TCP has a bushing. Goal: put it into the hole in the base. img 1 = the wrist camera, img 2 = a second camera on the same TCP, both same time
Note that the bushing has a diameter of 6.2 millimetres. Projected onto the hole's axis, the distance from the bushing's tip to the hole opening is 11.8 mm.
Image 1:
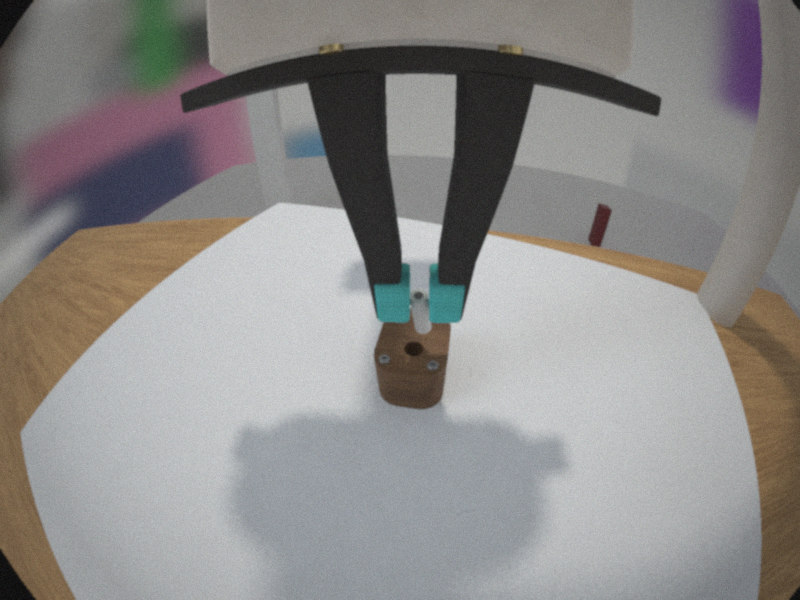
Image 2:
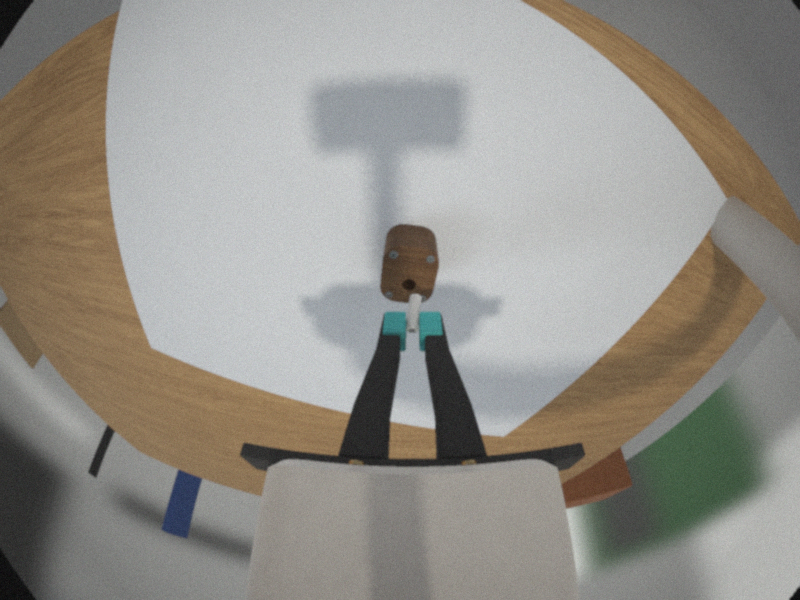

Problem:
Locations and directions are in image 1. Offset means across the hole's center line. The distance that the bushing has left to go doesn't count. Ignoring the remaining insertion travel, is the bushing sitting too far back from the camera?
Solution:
Yes.

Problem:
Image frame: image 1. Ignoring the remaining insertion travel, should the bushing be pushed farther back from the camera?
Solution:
No.

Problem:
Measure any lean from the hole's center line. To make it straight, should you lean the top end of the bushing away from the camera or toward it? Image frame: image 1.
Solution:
away

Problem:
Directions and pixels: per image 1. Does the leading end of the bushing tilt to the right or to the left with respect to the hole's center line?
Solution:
right

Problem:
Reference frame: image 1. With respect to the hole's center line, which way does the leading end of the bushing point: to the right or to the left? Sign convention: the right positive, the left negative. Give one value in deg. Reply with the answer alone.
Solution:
5.6

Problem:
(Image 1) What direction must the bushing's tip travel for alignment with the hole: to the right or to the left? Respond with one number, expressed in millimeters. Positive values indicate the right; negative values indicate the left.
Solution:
-3.6

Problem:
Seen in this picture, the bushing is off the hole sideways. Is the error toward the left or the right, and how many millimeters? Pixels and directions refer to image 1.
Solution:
Toward the right, 3.6 mm

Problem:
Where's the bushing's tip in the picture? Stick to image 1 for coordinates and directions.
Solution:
(423, 326)

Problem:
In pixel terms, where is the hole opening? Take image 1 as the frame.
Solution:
(413, 348)

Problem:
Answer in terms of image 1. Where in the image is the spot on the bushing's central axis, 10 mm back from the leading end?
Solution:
(421, 312)

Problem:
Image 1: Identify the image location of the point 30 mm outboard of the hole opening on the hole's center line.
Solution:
(413, 291)

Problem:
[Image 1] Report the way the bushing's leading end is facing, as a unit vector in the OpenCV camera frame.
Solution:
[0.11, 0.59, 0.80]

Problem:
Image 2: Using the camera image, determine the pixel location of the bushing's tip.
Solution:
(415, 297)

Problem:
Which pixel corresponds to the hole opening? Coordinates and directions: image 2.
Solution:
(409, 284)

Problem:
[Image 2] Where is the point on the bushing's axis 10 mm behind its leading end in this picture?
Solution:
(413, 313)

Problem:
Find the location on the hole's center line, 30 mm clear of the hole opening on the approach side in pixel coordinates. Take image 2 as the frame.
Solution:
(408, 322)

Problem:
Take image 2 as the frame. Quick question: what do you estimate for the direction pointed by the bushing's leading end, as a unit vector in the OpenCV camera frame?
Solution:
[0.10, -0.80, 0.59]

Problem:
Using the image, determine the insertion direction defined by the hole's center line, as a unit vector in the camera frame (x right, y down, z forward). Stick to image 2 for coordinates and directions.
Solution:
[0.00, -0.64, 0.76]

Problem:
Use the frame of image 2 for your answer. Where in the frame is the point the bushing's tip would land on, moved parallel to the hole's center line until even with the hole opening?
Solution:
(415, 283)

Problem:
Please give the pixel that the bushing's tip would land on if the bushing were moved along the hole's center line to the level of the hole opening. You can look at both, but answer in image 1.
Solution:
(422, 347)
